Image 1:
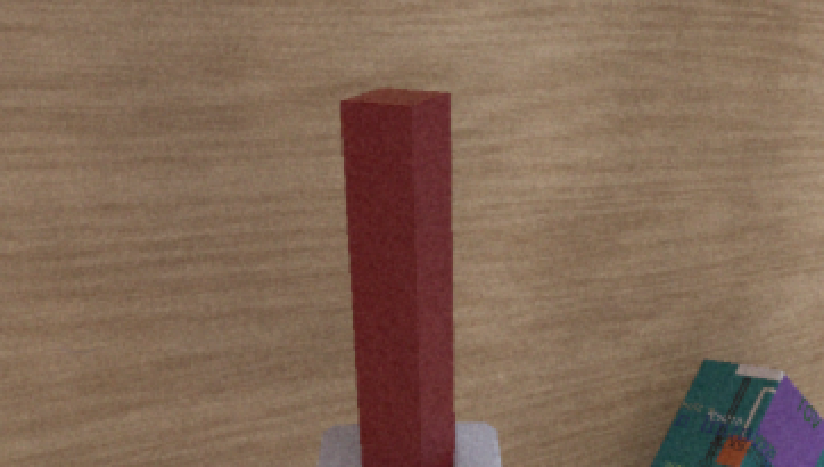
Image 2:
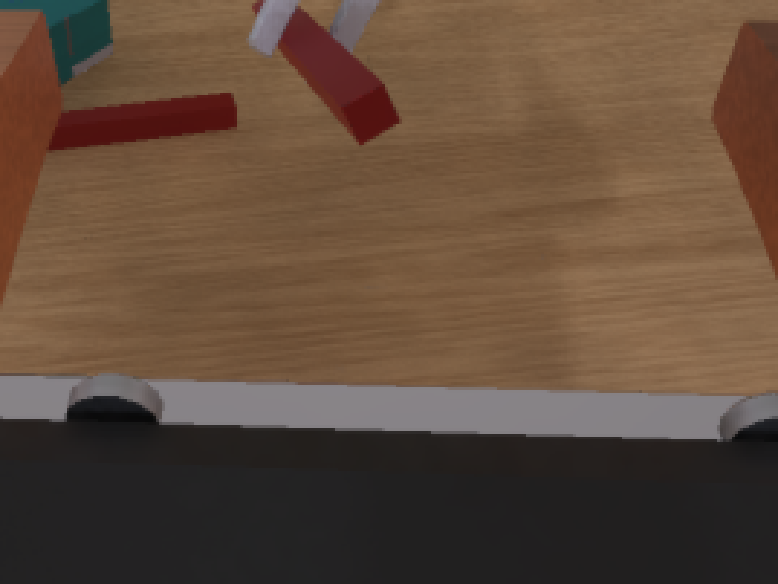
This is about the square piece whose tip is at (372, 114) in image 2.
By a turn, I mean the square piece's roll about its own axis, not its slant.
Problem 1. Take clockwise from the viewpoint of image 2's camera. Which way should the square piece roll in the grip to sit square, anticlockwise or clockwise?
Anticlockwise
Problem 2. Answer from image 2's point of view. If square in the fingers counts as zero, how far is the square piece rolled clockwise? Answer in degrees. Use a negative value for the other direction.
28
